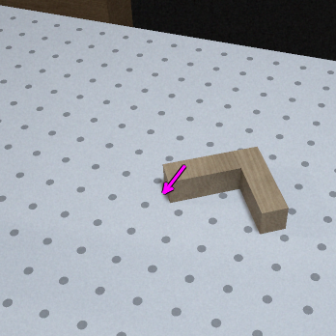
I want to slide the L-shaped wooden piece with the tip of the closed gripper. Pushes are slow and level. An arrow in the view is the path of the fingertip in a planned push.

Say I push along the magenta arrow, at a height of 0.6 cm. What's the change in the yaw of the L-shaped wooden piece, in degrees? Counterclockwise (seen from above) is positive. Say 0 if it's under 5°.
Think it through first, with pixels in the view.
The push goes from [184, 166] to [164, 192].
In the view, it goes mostly down.
The center of mass is at [232, 183]. Projected to the push's height, it's at [232, 190].
The push's line passes left of the center of mass.
Pushing down, left of the center of mass, turns it counterclockwise.
Answer: 18
